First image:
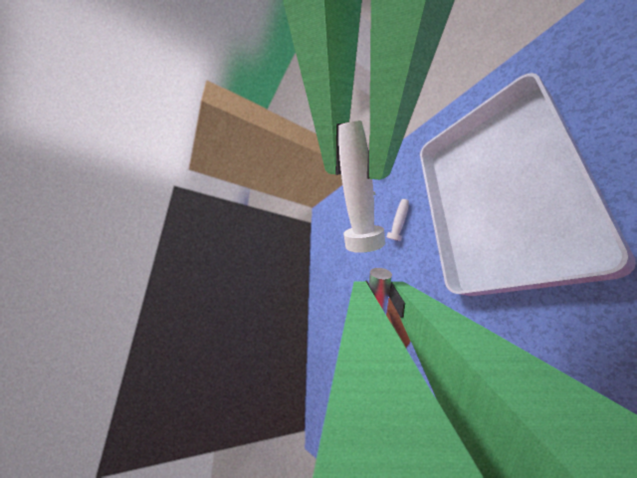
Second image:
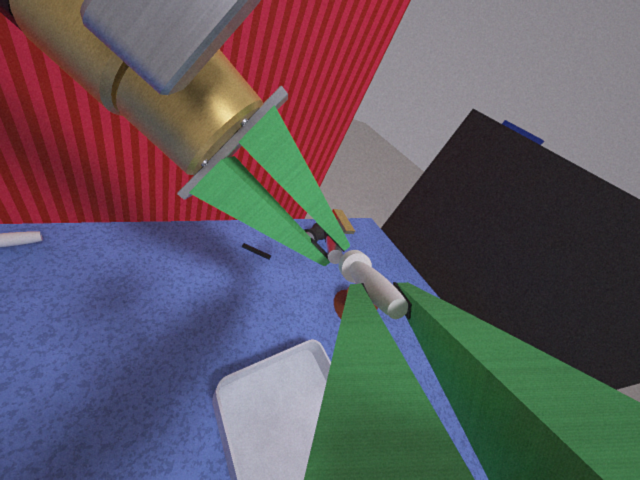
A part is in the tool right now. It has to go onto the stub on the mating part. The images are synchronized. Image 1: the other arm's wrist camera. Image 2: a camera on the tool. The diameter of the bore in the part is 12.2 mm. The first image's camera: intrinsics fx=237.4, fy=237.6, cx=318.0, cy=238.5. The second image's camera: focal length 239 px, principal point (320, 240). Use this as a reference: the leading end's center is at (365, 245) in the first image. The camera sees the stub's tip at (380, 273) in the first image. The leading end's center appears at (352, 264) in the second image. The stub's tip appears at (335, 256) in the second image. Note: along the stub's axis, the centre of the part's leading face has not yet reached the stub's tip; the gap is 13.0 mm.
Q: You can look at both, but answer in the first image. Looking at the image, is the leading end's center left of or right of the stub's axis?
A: left

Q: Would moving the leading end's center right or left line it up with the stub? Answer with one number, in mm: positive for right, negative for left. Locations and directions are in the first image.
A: 9.8

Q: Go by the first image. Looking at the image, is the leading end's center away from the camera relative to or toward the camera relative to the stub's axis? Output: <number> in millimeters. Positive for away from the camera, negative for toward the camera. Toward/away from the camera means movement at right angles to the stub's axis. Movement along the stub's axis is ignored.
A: 5.4

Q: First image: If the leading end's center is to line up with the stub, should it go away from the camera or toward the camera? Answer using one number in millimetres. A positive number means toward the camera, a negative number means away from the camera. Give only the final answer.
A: 5.4

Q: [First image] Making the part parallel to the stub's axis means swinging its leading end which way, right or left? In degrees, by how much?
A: left, 12°

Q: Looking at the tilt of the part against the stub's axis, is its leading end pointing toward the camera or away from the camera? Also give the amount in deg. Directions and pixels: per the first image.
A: toward, 3°
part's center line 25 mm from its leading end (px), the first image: (359, 199)
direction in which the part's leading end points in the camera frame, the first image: [0.17, 0.94, 0.30]
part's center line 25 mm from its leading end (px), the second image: (366, 278)
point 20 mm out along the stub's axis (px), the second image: (337, 267)
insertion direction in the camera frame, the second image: [-0.02, -0.30, 0.95]
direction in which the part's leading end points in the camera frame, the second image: [-0.22, -0.25, 0.94]
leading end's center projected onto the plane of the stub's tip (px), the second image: (350, 257)
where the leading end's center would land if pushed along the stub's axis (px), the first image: (363, 265)
